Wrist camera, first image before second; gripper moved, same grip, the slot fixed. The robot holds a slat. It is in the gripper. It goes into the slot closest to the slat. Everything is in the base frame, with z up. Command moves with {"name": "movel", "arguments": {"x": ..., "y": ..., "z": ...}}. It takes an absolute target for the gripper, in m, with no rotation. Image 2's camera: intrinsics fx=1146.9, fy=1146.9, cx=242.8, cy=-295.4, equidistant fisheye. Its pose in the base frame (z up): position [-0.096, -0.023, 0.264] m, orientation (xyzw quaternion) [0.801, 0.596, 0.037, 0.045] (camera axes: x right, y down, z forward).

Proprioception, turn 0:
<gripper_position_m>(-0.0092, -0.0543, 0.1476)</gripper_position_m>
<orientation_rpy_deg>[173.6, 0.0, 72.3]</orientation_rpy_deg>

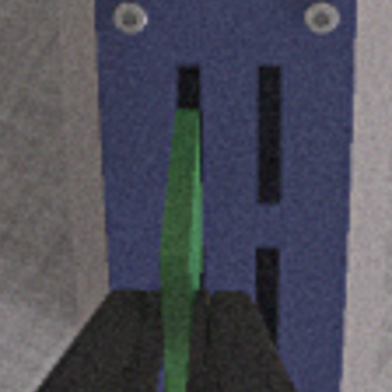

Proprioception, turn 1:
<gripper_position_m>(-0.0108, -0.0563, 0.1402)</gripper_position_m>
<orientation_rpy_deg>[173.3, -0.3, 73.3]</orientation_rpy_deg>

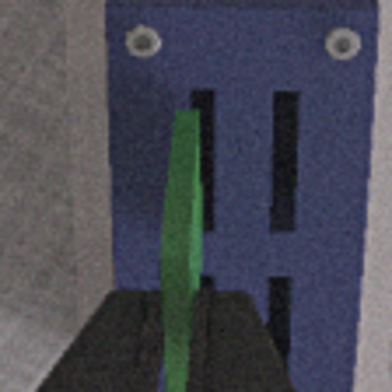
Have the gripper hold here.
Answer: {"name": "movel", "arguments": {"x": -0.0108, "y": -0.0563, "z": 0.1402}}
